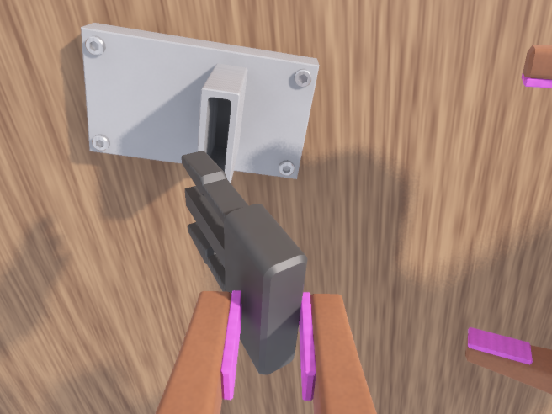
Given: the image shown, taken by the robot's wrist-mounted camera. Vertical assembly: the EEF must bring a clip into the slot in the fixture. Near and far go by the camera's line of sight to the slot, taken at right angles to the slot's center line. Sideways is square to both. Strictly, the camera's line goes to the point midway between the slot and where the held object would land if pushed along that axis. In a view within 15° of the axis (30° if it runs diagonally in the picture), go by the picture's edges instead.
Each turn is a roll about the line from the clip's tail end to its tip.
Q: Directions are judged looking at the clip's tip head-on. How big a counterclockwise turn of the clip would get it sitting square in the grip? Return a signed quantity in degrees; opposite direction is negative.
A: -1.7

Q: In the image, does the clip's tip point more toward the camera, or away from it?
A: Away

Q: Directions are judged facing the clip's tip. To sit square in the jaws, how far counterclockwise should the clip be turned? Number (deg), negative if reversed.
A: -1.7

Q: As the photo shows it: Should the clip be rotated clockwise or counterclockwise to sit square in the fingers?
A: Counterclockwise
